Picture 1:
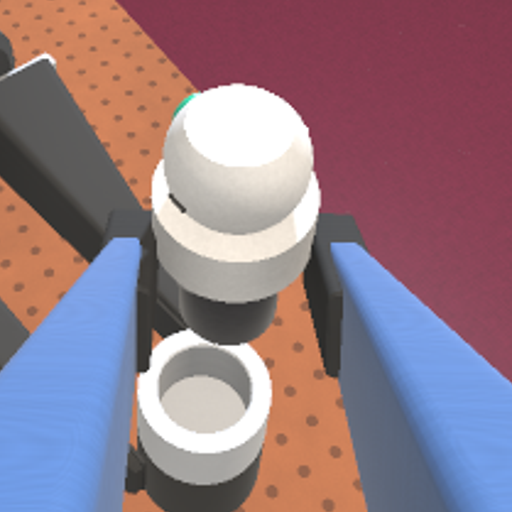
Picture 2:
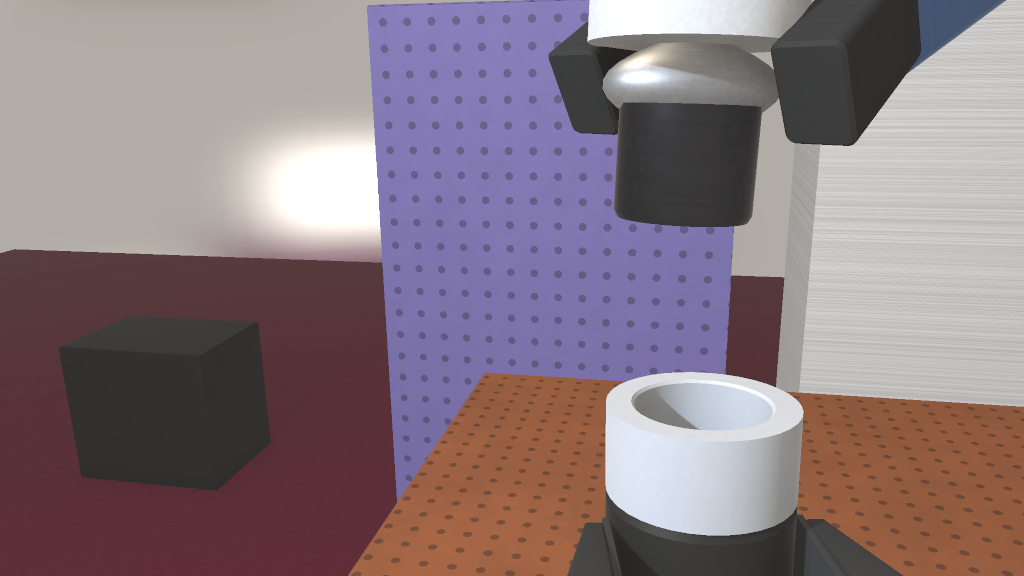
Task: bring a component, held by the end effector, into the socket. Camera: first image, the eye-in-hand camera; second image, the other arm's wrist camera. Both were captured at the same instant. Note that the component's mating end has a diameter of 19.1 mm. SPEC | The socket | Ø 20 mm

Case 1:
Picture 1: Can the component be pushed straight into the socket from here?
No. Swing the component's back end 3° further from the camera, pivoting on its tip. Move the component 3 mm to the left and 2 mm nearer to the camera. Then push it straight in.
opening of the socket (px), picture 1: [204, 387]
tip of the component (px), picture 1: [227, 303]
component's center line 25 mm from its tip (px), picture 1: [232, 226]
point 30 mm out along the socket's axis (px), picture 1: [212, 304]
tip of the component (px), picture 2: [681, 218]
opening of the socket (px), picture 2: [702, 402]
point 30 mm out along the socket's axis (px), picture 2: [709, 200]
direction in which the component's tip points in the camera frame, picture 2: [-0.03, 0.98, 0.21]
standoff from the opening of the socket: 27 mm
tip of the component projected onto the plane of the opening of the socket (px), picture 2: [676, 401]
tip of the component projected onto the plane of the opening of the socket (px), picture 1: [219, 378]

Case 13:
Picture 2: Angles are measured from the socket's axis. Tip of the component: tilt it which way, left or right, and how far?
3° to the right
